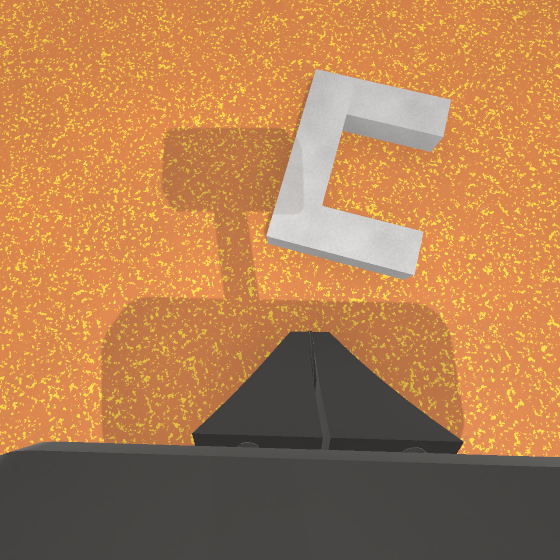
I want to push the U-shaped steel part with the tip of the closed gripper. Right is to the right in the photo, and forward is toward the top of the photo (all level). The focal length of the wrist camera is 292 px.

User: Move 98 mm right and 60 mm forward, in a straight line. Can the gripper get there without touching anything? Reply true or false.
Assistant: false

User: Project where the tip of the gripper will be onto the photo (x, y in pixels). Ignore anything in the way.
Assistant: (531, 196)

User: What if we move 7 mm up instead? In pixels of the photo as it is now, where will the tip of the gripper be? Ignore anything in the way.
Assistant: (310, 338)
